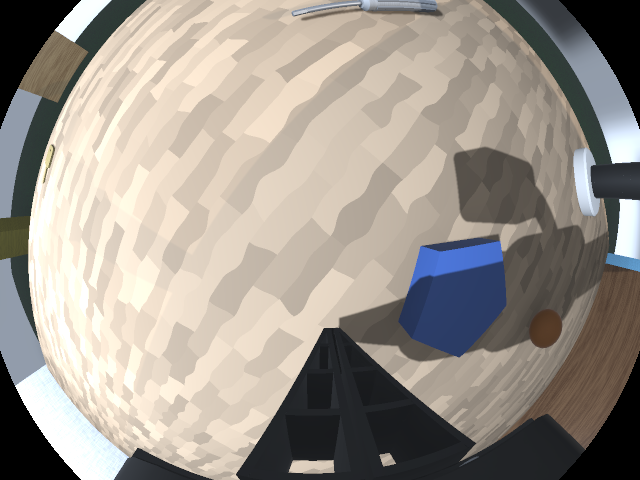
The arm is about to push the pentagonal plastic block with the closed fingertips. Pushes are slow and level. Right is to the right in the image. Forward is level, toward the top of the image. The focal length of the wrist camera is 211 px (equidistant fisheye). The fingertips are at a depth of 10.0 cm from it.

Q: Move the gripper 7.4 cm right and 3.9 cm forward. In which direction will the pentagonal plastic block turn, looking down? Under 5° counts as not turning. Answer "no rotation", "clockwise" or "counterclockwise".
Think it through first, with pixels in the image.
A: The push goes from (331, 339) to (463, 261).
In the image, it goes mostly right.
The center of mass is at (459, 296).
The push's line passes above the center of mass.
Pushing right, above the center of mass, turns it clockwise.
Answer: clockwise

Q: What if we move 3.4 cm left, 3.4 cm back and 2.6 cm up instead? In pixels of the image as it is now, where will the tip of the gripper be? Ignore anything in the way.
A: (265, 415)
